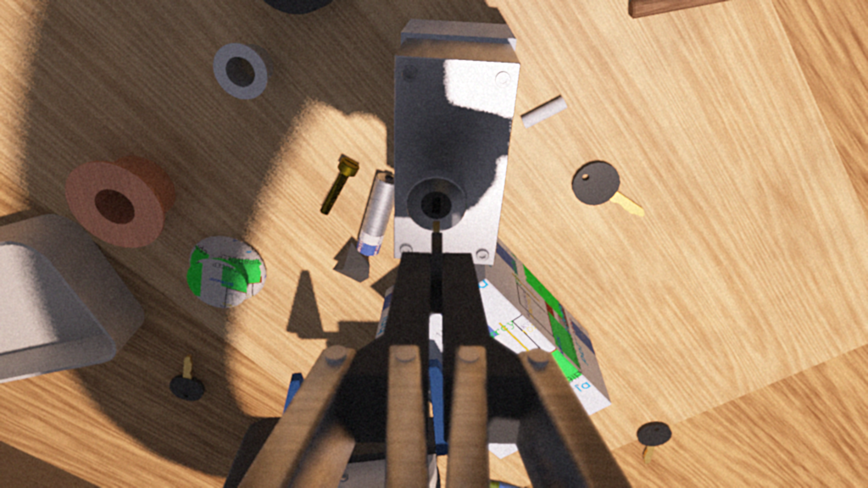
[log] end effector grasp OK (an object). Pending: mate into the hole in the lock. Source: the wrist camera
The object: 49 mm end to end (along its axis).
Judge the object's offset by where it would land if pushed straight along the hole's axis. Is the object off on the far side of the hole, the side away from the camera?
Yes

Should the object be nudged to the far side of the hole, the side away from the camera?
No

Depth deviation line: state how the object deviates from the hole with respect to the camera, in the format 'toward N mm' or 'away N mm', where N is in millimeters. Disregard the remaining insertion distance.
away 5.4 mm

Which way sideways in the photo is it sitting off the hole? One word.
right

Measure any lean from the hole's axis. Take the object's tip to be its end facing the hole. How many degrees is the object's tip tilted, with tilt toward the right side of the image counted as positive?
-2.5°

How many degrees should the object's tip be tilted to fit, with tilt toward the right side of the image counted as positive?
2.5°

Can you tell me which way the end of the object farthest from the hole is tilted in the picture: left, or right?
Right

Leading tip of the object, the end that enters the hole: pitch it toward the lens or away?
Toward the lens
